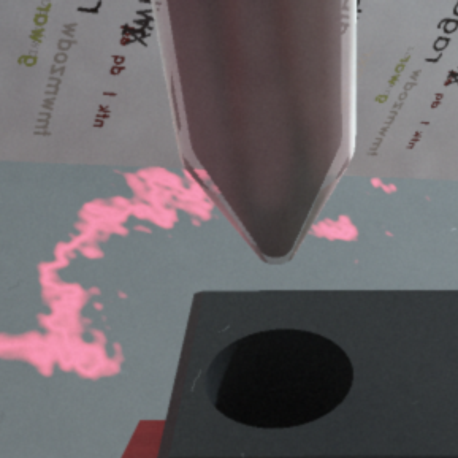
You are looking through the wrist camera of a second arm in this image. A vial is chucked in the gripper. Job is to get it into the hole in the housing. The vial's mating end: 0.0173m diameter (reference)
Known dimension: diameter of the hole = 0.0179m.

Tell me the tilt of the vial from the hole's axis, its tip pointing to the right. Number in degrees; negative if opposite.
-0.6

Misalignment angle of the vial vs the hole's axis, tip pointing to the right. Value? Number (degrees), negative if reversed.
-0.6

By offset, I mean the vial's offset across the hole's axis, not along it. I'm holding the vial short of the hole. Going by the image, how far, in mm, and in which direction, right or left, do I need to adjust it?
1.2 mm, left

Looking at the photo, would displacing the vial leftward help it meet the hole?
Yes

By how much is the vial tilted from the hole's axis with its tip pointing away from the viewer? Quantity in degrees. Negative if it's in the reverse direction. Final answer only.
11.9

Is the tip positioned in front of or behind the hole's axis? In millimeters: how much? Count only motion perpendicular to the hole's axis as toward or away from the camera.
behind, 2.2 mm

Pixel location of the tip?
(276, 250)

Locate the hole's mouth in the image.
(279, 376)

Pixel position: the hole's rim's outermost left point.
(204, 383)

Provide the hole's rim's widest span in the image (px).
149 px

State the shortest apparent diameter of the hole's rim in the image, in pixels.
99 px

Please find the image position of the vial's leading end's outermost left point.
(256, 251)

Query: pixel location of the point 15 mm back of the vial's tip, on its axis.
(267, 144)

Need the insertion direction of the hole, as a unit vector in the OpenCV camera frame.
[0.00, 0.70, 0.71]

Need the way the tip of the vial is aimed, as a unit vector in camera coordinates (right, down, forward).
[-0.04, 0.55, 0.84]

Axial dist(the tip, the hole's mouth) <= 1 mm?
no

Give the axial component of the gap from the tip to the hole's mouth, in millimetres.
16.7 mm

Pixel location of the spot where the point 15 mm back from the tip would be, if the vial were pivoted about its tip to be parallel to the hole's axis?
(263, 125)

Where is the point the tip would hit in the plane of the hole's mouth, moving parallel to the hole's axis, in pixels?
(288, 363)
